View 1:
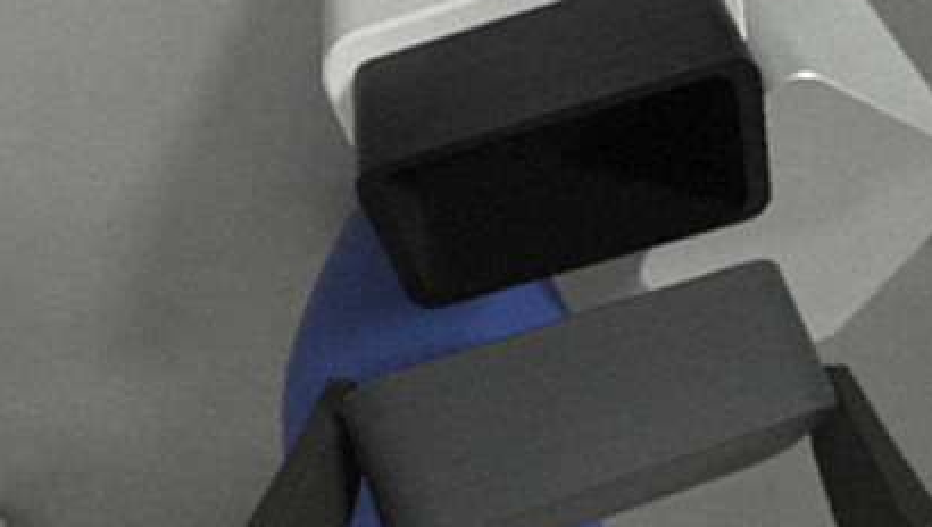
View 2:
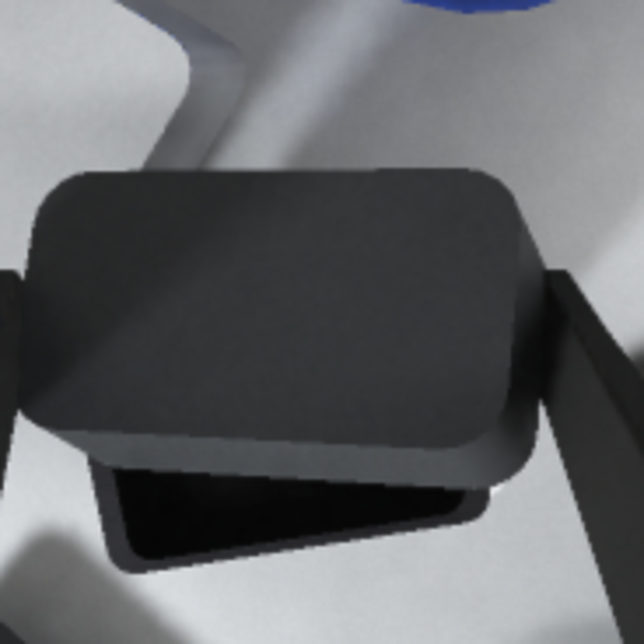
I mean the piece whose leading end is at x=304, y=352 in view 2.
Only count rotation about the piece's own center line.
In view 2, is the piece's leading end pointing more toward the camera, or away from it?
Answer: away

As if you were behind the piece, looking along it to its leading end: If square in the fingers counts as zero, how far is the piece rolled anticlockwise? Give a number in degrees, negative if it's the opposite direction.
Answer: -8
